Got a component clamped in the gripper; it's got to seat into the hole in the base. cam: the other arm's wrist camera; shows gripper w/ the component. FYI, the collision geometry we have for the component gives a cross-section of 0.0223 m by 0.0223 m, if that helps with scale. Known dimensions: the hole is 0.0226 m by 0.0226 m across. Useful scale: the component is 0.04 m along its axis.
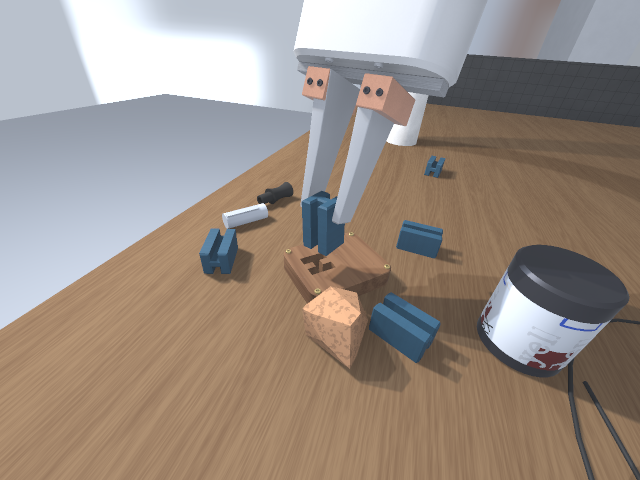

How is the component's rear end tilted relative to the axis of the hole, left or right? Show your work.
Tip at [323, 245]
30 mm back along its center line: [323, 211]
If it were straight, that would be at [326, 211]
The difference has a component of 2.5 px left
At about 1.39 px/mm, that's 2.5 / 1.39 = 1.8 mm
Its rear end leans asin(1.8 / 30) = 3° that way, so its tip points right
Final answer: left

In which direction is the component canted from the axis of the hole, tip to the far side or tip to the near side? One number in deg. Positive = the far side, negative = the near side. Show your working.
If it were straight, the component would be seen about 54° from end-on
It's seen about 56° from end-on
Its rear end leans 56 - 54 = 2° to the far side, so its tip points to the near side
Final answer: -2

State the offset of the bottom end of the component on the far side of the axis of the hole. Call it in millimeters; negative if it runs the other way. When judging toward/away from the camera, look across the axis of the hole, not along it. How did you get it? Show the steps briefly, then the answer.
Tip at [323, 245], hole at [317, 263]
Gap along the axis ≈ 23.9 mm
Pushed straight in, it lands at [321, 268]
Its miss has a component of 5.5 px to the near side
Scale that way ≈ 0.77 px/mm
Offset = 5.5 / 0.77 = 7.1 mm
Final answer: -7.1

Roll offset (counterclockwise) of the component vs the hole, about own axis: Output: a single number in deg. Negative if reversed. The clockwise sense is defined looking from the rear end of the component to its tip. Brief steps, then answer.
Across its tip, its midline runs from [313, 241] to [334, 250]
Matched to the hole, that would run from [317, 239] to [330, 252]
So it's rolled about 23° counterclockwise
Final answer: 23

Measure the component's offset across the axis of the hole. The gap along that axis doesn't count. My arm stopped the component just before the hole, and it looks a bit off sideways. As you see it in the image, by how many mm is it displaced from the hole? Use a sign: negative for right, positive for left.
-3.8 mm
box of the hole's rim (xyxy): [299, 253, 335, 274]
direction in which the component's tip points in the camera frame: [0.00, 0.84, 0.55]
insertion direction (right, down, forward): [-0.06, 0.82, 0.57]
